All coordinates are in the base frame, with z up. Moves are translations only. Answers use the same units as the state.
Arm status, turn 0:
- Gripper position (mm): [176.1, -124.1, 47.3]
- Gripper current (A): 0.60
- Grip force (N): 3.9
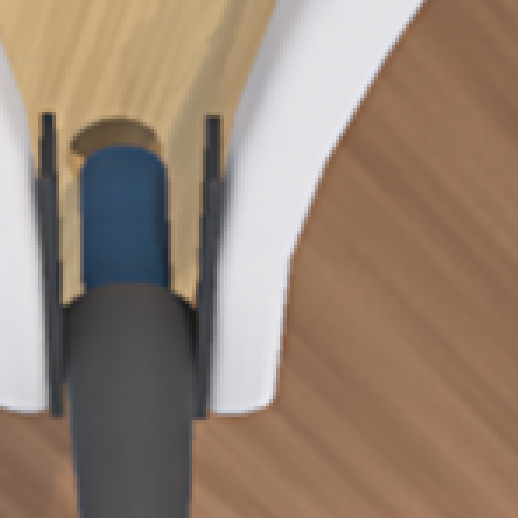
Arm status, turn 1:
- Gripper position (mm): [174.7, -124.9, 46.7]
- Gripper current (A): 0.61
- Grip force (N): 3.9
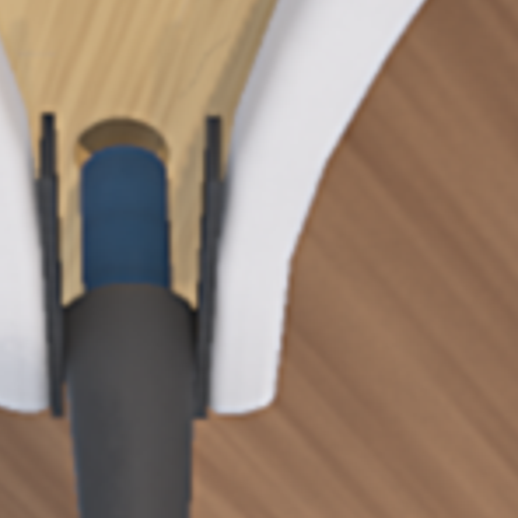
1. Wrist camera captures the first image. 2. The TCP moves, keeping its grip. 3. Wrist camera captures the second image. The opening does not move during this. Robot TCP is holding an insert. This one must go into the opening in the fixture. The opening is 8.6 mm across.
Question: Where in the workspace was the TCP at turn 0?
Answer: [176.1, -124.1, 47.3]
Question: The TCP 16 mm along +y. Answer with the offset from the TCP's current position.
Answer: [0.0, 16.0, 0.0]
